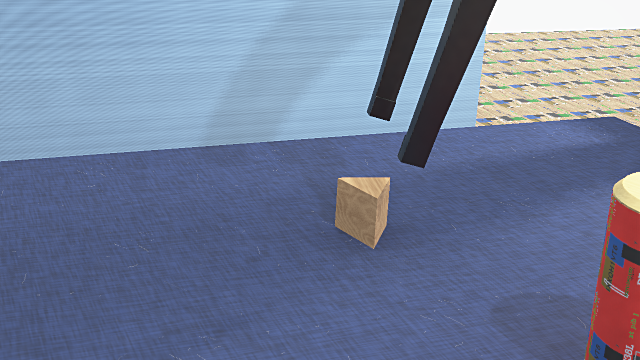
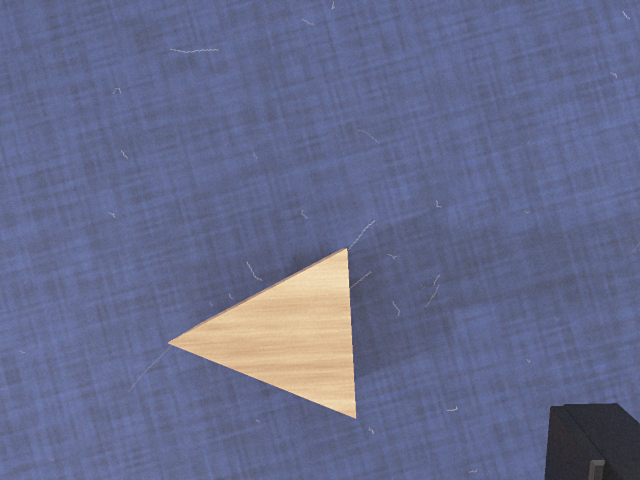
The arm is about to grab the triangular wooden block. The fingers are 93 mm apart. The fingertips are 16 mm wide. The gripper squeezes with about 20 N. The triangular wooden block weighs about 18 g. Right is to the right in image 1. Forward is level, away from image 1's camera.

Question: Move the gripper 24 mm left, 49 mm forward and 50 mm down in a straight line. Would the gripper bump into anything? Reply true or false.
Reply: true
